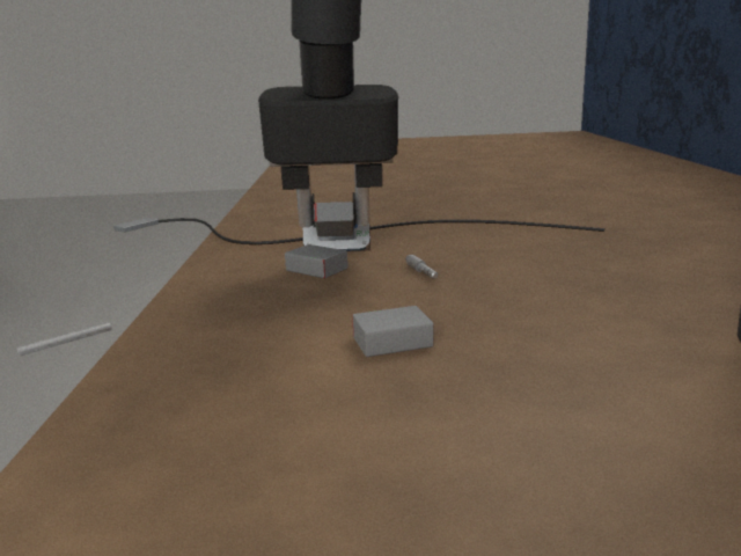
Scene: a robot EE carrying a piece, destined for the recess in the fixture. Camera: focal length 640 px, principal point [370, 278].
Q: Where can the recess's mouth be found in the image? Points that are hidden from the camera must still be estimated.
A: [336, 231]
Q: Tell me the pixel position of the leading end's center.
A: [335, 227]
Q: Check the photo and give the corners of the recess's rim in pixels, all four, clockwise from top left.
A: [318, 222], [354, 221], [354, 239], [318, 240]
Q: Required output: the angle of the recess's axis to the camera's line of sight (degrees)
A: 19°
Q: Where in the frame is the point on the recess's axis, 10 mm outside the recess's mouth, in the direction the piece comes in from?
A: [335, 227]
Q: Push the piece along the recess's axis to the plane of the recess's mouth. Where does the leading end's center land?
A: [336, 234]
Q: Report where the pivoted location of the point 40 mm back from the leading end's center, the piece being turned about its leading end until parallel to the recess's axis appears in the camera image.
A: [332, 213]
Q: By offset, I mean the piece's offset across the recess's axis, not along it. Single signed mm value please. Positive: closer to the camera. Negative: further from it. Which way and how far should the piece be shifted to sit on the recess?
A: -4
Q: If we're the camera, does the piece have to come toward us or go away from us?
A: away from us
